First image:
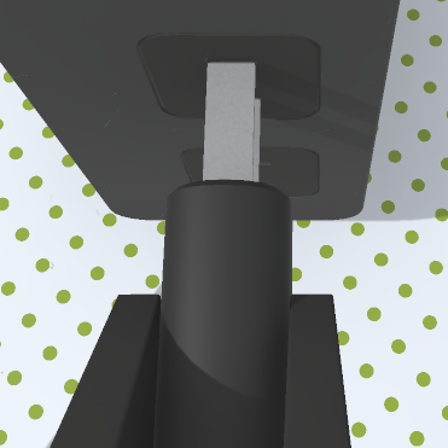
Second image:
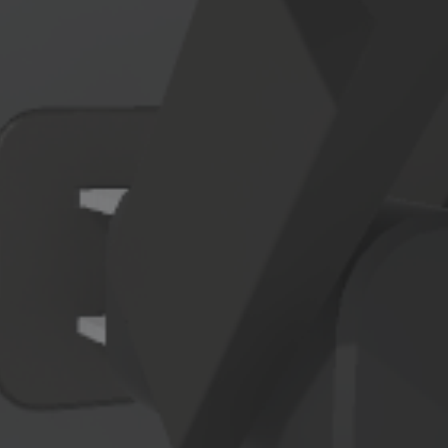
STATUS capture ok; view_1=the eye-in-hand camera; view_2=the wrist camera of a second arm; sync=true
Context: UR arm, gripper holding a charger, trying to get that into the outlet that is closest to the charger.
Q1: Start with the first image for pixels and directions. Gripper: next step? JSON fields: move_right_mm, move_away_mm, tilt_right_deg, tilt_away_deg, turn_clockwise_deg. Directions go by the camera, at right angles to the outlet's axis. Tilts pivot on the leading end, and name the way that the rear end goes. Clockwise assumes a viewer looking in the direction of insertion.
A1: {"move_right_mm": -0.1, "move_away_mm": 0.0, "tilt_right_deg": 0, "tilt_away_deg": 0, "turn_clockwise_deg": 0}
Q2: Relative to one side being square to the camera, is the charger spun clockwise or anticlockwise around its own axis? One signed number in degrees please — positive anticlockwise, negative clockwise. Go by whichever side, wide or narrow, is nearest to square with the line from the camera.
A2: 5
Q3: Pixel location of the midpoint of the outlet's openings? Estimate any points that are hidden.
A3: [235, 81]
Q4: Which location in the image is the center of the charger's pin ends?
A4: [235, 82]
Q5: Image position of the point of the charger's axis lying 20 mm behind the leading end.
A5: [231, 219]
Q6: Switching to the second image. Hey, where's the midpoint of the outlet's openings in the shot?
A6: [106, 259]
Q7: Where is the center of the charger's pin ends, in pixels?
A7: [107, 259]
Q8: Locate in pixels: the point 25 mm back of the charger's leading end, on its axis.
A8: [219, 299]
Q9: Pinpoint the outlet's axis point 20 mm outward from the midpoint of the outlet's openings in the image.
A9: [193, 290]
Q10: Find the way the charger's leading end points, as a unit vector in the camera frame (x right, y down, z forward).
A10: [-0.40, -0.20, 0.89]
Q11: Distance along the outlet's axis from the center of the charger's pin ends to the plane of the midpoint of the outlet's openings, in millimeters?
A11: 0.2 mm
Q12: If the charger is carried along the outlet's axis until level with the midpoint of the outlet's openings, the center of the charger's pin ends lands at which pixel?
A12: [106, 259]
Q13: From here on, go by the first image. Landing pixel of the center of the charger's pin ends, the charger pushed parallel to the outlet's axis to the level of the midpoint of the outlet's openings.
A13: [235, 81]
